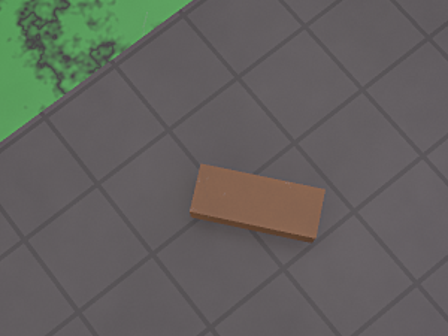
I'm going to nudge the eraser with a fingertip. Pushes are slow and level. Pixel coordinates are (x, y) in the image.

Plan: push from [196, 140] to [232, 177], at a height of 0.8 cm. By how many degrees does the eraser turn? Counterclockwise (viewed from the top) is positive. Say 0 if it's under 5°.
14
